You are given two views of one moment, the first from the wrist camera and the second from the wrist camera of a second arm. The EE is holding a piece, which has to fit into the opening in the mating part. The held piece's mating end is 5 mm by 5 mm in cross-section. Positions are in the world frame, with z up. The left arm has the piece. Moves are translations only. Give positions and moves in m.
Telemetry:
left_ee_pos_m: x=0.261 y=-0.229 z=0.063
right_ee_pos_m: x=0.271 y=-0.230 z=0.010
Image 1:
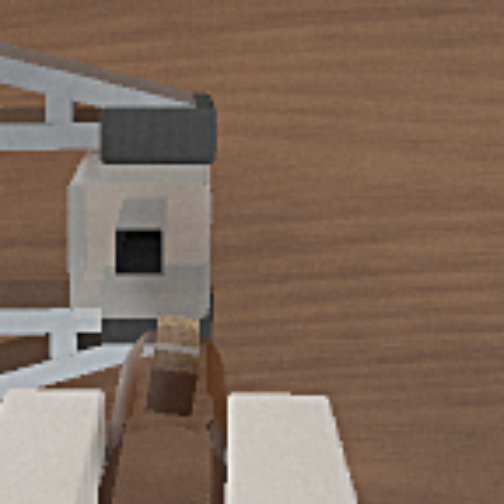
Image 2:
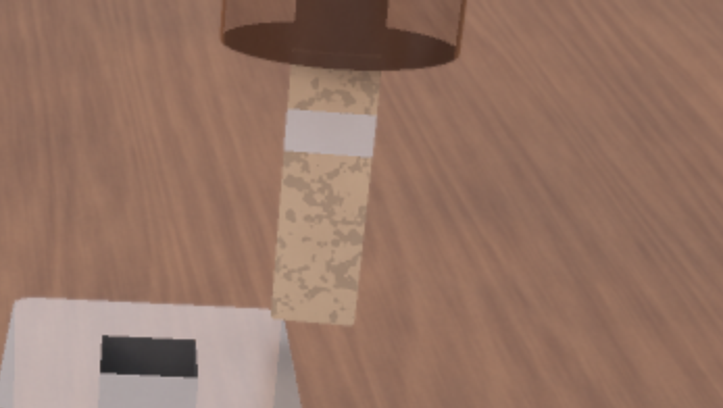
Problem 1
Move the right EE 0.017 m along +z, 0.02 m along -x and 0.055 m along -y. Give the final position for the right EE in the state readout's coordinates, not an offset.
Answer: x=0.251 y=-0.285 z=0.027
